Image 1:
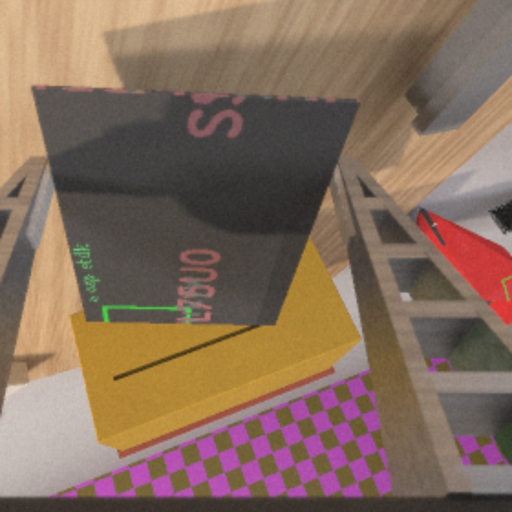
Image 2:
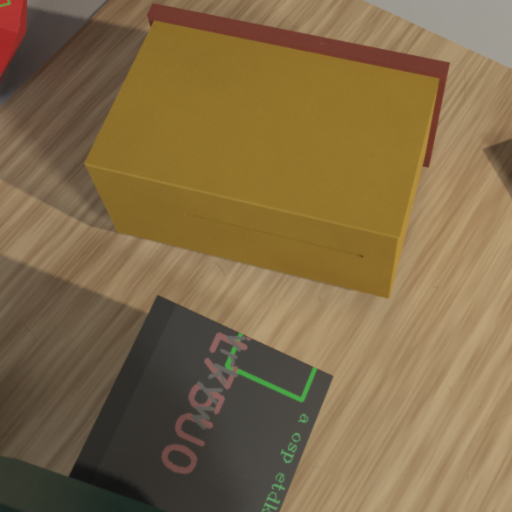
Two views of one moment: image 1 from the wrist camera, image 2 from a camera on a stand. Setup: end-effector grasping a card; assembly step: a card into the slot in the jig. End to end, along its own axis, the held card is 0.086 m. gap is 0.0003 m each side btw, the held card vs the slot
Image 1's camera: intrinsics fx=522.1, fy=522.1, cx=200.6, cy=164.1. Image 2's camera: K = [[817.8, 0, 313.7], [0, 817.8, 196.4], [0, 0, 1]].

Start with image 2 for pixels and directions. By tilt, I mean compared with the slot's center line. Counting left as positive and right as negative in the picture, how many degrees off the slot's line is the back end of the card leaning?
5°
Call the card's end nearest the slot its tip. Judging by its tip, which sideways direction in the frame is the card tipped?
Right
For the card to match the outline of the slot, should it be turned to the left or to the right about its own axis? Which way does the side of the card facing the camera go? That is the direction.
Left
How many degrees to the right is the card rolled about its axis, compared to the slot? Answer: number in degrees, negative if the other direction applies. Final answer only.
20
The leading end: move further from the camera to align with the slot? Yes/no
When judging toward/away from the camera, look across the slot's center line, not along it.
No
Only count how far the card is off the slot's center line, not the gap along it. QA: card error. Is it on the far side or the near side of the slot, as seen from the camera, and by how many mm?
Far side, 1.5 mm
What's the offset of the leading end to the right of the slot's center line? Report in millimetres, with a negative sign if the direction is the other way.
2.1
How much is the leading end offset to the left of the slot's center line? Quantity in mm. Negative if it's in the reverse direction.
-2.1
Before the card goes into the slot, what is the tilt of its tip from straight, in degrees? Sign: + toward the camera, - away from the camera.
+10°
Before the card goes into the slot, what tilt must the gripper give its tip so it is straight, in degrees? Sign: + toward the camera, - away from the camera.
-10°
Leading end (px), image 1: (181, 322)
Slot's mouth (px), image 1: (192, 349)
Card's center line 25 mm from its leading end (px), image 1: (184, 279)
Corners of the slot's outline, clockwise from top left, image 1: (115, 375), (263, 320), (265, 324), (116, 380)
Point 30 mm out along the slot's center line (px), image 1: (189, 327)
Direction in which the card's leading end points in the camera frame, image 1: [-0.06, 0.66, 0.75]
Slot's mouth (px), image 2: (272, 235)
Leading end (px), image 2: (246, 336)
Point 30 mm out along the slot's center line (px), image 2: (241, 328)
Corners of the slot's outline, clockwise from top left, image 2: (187, 213), (360, 254), (360, 257), (187, 215)
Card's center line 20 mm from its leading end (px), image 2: (216, 404)
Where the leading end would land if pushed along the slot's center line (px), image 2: (278, 239)
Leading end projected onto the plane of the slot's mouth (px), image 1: (185, 345)
